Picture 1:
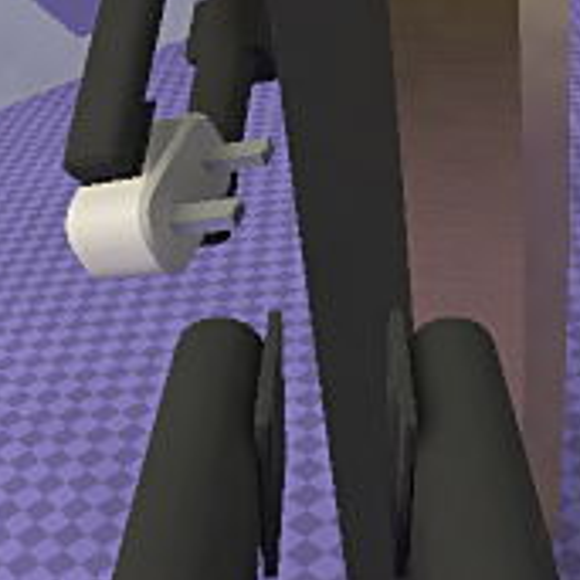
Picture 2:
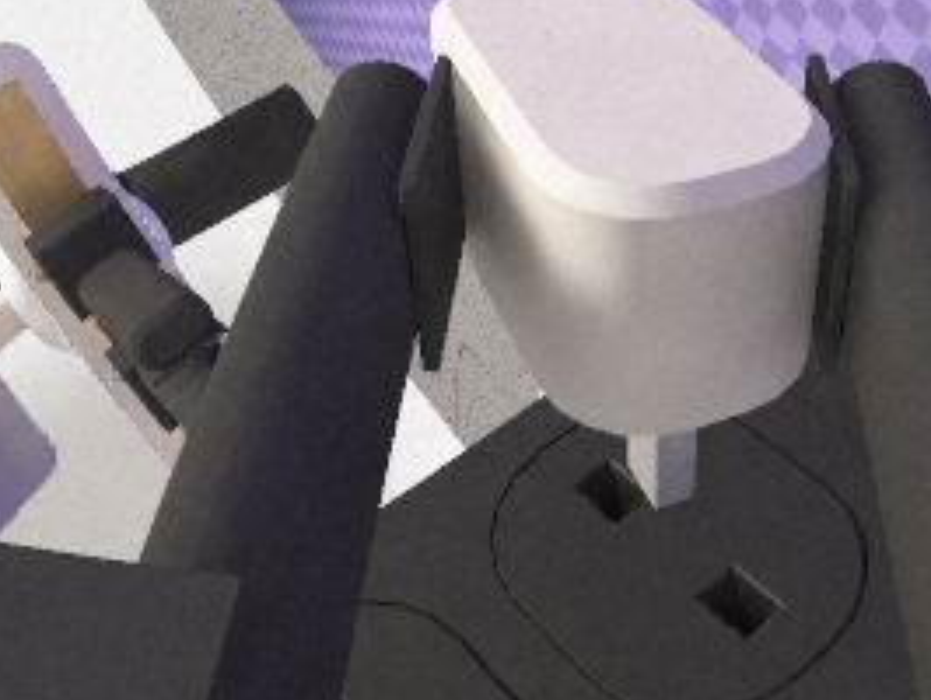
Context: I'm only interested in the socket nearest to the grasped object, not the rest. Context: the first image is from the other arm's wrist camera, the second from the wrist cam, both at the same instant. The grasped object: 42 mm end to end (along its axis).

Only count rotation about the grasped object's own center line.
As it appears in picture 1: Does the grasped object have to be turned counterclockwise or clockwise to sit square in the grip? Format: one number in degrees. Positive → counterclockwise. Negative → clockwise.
24

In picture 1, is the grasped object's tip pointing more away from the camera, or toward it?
Toward
